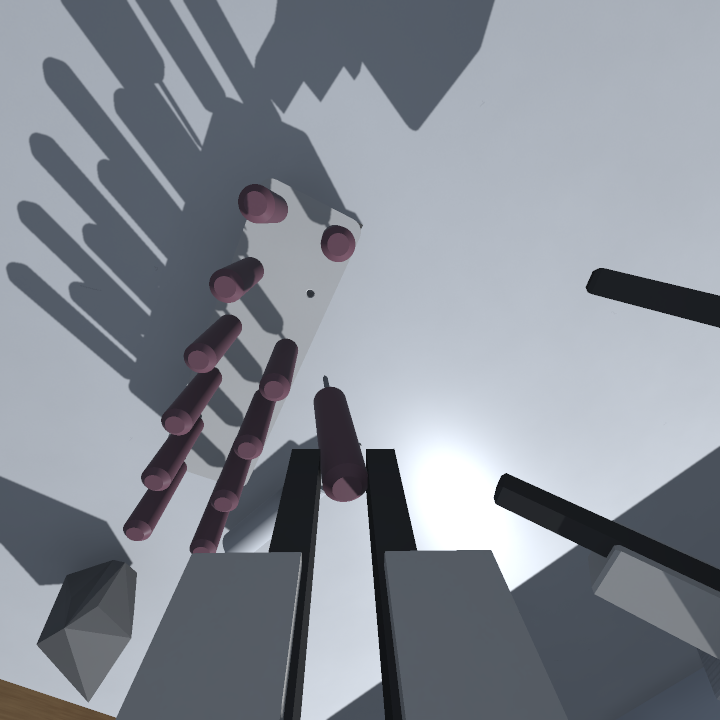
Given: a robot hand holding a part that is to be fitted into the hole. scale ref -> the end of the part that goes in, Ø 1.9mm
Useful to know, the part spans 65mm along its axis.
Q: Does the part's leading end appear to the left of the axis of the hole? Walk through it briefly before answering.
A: Tip at (324, 375), hole at (310, 293)
Gap along the axis ≈ 37.1 mm
Pushed straight in, it lands at (324, 345)
Its miss has a component of 12.9 px to the right
Scale that way ≈ 2.19 px/mm
Offset = 12.9 / 2.19 = 5.9 mm
So: no

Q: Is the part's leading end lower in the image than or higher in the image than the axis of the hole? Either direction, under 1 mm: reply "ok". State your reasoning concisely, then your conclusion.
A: Tip at (324, 375), hole at (310, 293)
Gap along the axis ≈ 37.1 mm
Pushed straight in, it lands at (324, 345)
Its miss has a component of 52.4 px toward the bottom of the picture
Scale that way ≈ 2.13 px/mm
Offset = 52.4 / 2.13 = 24.6 mm
So: lower

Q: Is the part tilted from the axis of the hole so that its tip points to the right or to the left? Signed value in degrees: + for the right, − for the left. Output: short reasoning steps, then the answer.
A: Tip at (324, 375)
50 mm back along its center line: (339, 449)
If it were straight, that would be at (324, 448)
The difference has a component of 15.2 px to the right
At about 3.89 px/mm, that's 15.2 / 3.89 = 3.9 mm
Its tail end leans asin(3.9 / 50) = 4° that way, so its tip points to the left
So: -4

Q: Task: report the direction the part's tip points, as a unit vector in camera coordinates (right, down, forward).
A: [-0.15, -0.36, 0.92]

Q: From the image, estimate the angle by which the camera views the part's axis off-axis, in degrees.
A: 23°

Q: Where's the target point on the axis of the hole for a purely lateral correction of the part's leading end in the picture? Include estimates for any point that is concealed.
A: (306, 311)
